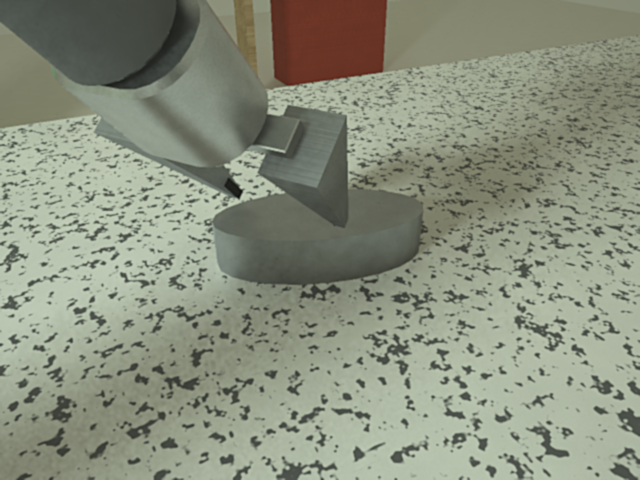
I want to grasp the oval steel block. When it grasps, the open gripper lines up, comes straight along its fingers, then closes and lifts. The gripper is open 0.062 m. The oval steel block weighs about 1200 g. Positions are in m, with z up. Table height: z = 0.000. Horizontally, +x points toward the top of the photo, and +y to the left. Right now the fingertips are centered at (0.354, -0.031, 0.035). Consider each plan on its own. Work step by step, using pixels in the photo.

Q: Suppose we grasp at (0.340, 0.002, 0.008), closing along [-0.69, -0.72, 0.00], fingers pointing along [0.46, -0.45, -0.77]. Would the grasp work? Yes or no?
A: Open fingertips: (196, 242) and (264, 285)
Their height above the table: 0.008 m
Way in: clear.
The fingers overlap it by 0.006 m from their tips.
They meet a corner or a slope.
That's too steep for friction to hold.
Answer: No

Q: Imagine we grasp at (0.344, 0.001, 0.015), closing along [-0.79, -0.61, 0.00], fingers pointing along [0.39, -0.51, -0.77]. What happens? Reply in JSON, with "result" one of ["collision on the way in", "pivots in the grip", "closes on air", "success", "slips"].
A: Open fingertips: (204, 225) and (259, 273)
Their height above the table: 0.015 m
Way in: clear.
The fingers overlap it by 0.012 m from their tips.
They meet a corner or a slope.
That's too steep for friction to hold.
Answer: {"result": "slips"}

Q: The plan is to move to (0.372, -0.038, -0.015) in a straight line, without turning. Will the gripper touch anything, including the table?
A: Path of the gripper's tip: (286, 207) to (301, 261)
Height above the table: 0.035 m to -0.015 m
After 0.004 m, a finger hits the oval steel block at (335, 231).
Answer: Yes

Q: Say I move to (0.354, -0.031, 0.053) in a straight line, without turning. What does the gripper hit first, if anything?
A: Path of the gripper's tip: (286, 207) to (285, 179)
Height above the table: 0.035 m to 0.053 m
Nothing is in the way.
Answer: Nothing
